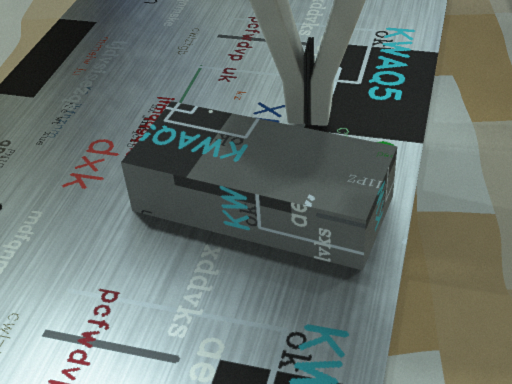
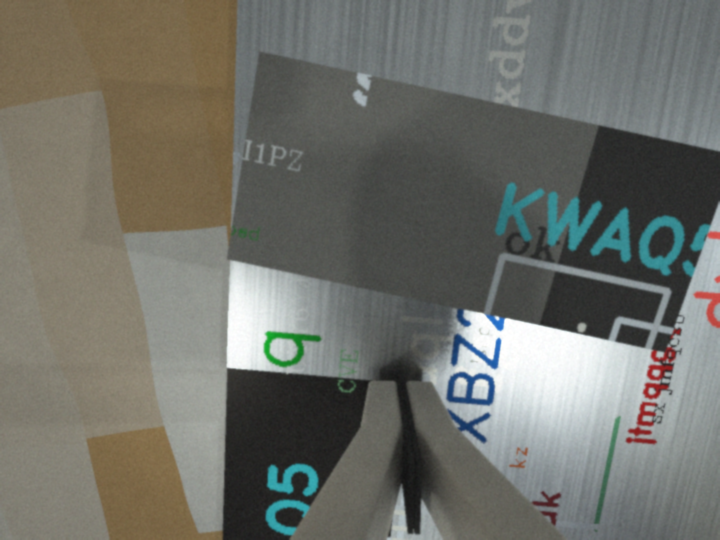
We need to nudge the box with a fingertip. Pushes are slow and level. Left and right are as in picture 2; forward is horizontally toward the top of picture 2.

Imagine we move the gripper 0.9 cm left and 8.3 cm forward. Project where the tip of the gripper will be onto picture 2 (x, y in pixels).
[372, 134]

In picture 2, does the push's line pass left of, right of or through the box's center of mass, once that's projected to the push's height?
Left of it

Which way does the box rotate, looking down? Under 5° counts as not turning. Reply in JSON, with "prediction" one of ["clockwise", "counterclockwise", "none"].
{"prediction": "clockwise"}
